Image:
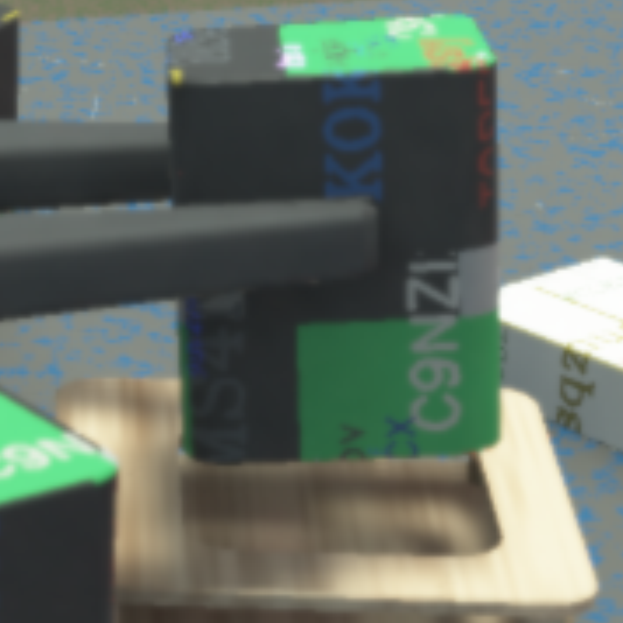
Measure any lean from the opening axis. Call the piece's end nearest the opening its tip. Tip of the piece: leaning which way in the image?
Right
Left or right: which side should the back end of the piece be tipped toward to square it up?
Right
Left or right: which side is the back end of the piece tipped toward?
Left
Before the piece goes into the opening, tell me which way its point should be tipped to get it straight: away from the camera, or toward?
Away
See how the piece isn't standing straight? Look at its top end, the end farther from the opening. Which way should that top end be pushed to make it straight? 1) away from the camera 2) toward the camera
2
